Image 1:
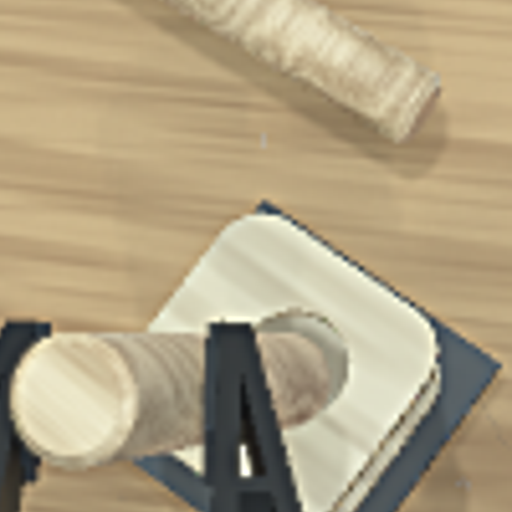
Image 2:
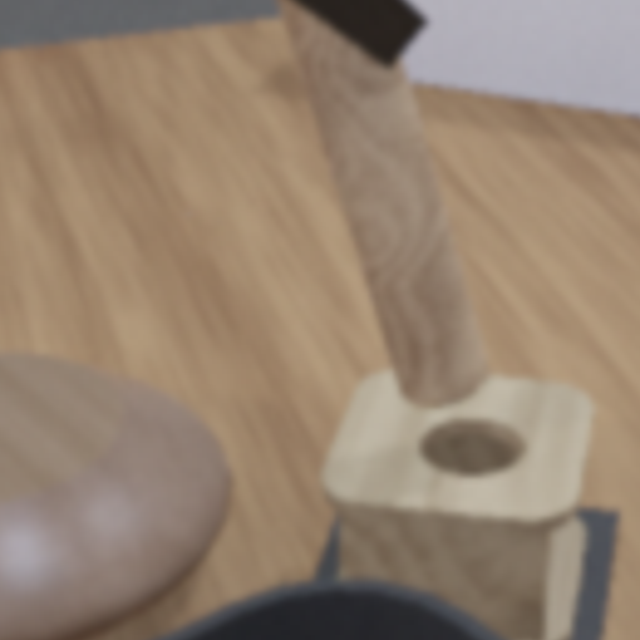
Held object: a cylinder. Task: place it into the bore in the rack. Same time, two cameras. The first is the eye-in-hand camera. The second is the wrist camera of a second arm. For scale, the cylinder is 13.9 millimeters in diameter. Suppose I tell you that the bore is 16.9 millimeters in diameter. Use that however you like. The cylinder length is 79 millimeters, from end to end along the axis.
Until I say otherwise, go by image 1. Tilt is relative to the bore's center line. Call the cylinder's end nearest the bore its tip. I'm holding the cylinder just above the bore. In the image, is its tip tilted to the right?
Yes

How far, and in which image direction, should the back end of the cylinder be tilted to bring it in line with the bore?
10.7° to the right

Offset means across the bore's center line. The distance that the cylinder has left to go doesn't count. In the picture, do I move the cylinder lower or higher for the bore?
Move it higher in the picture.

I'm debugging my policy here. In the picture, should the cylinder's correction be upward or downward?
Upward

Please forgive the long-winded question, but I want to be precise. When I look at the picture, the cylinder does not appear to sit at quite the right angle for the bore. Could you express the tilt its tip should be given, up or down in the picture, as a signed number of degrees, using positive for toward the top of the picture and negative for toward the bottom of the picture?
-11.1°
